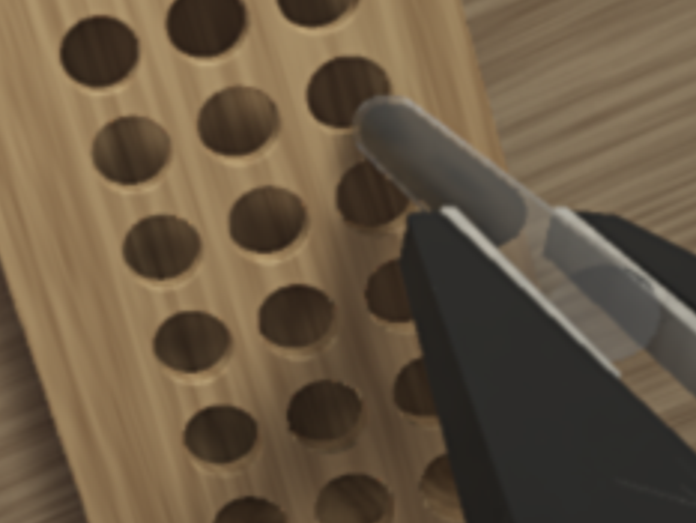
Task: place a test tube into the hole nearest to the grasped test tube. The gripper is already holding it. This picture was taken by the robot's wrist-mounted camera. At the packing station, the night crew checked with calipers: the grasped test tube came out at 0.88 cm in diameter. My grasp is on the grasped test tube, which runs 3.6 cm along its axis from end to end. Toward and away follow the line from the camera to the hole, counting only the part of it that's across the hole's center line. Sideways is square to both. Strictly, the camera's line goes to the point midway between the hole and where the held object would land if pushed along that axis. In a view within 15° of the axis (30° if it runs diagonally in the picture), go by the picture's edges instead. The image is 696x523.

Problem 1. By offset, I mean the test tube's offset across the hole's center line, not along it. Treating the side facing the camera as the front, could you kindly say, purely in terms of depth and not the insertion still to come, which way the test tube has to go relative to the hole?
Toward the front
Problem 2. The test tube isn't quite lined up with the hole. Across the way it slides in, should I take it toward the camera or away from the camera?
toward
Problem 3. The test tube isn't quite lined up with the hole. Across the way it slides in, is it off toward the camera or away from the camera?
away
